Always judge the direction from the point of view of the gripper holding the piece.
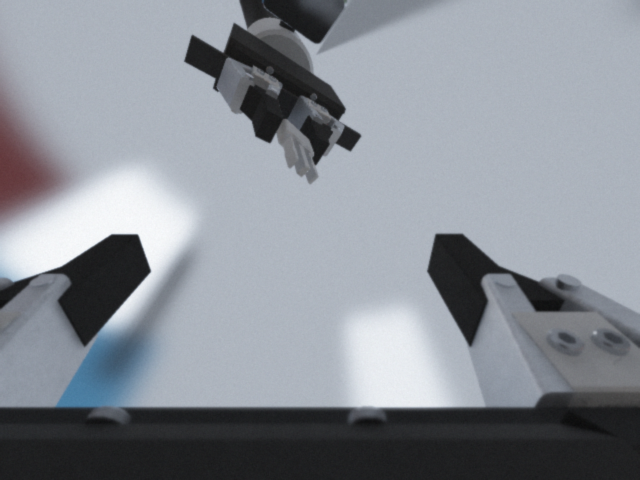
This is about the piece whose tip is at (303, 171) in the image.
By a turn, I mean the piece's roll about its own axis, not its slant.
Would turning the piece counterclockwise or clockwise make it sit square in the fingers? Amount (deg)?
14° clockwise

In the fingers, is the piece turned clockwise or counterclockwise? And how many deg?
14° counterclockwise
